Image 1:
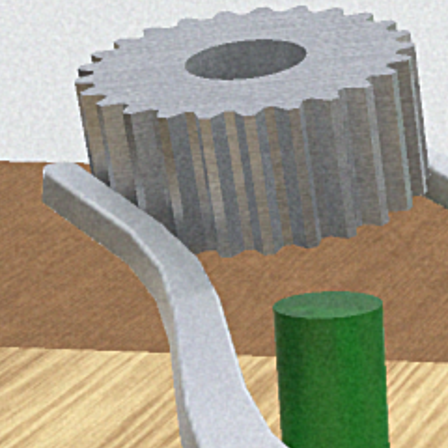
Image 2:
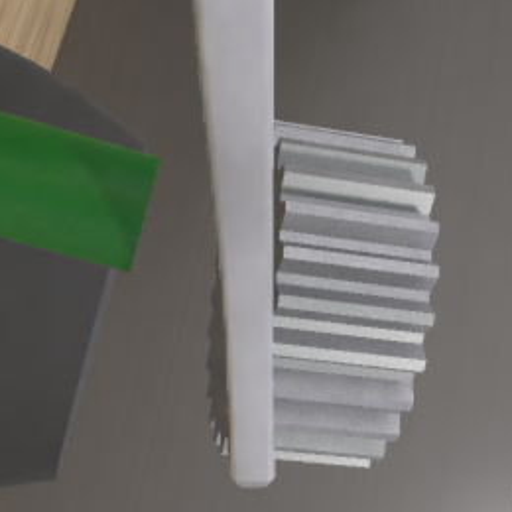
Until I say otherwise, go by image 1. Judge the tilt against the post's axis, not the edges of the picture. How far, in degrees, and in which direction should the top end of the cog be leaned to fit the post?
4° to the right

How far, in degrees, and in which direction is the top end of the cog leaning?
4° to the left

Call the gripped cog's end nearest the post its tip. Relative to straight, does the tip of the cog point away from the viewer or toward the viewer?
away

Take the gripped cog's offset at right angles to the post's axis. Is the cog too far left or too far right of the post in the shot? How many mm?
Left, 6.6 mm

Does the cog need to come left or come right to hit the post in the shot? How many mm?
Right, 6.6 mm

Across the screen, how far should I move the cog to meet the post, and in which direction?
6.6 mm to the right

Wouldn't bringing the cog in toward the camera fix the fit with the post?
Yes

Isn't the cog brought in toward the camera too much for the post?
No
